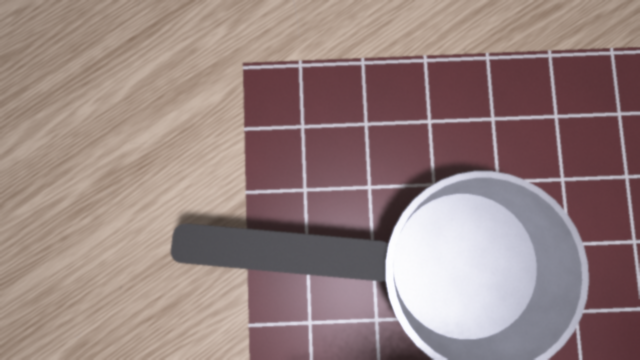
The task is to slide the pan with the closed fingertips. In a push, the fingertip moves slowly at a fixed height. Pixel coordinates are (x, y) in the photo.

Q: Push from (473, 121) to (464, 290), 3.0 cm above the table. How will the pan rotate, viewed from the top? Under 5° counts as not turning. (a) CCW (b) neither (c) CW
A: c
